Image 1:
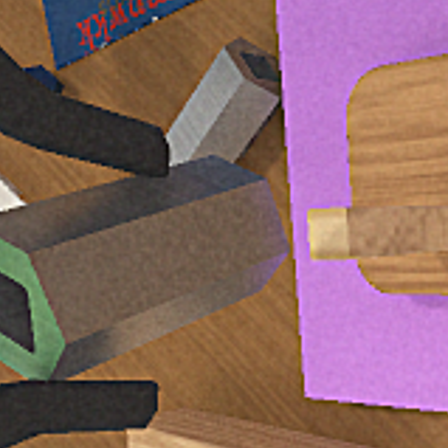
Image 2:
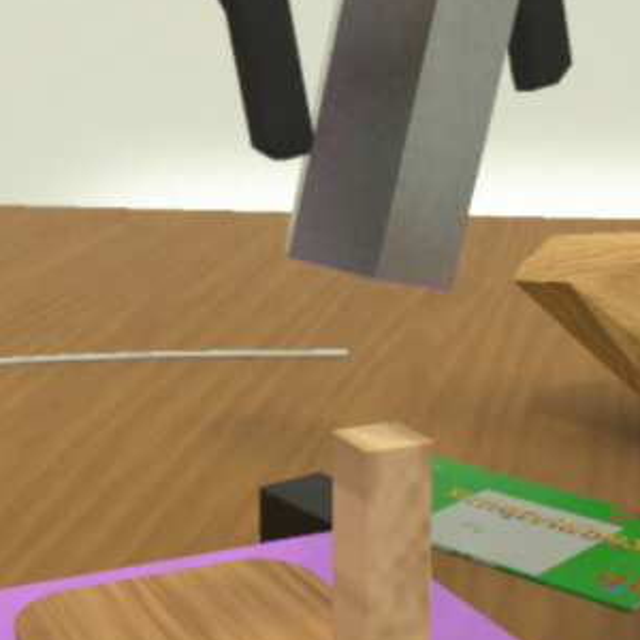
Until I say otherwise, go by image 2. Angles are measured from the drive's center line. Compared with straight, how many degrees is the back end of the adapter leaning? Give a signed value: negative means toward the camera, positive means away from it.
+6°
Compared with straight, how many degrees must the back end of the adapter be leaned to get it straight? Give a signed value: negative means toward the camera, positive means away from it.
-6°
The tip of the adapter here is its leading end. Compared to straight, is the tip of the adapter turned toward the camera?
Yes
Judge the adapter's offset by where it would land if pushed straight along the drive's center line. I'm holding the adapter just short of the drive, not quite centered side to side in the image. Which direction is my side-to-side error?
Leftward.
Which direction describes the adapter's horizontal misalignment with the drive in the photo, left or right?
Left
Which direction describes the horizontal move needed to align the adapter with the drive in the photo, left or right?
Right
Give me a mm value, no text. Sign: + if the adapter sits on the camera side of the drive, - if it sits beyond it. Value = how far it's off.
1.1
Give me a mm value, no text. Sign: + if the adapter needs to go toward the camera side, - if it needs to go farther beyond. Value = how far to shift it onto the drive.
-1.1
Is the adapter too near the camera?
Yes
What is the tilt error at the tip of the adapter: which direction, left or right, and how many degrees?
Left, 12°
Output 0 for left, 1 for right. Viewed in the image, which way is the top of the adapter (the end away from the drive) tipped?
1
